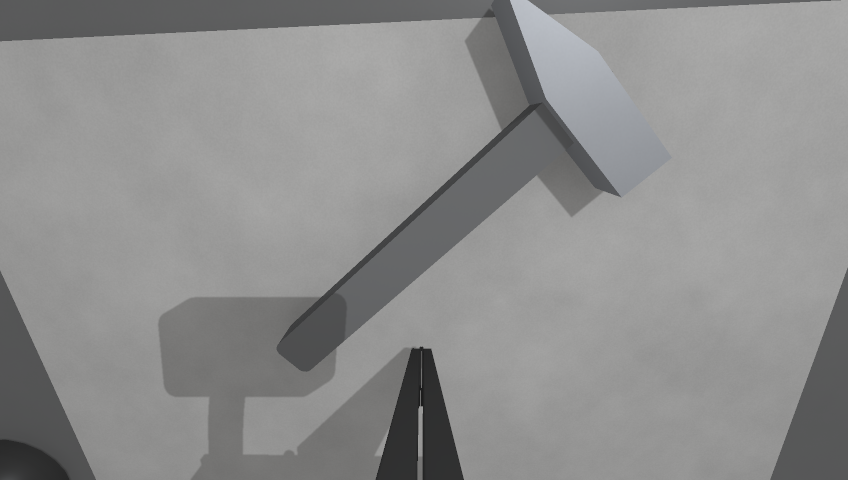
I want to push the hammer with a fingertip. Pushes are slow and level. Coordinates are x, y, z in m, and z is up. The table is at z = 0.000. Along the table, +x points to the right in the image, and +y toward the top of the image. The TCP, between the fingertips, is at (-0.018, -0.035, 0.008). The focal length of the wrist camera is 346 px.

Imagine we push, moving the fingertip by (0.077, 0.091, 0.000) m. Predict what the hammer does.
It slides, and turns counterclockwise by about 25° (seen from above).

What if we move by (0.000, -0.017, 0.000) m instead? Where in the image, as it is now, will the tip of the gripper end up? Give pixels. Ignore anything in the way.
(421, 387)

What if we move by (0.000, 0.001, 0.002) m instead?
(421, 357)

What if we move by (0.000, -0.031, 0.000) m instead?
(421, 410)

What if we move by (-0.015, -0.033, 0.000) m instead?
(391, 413)
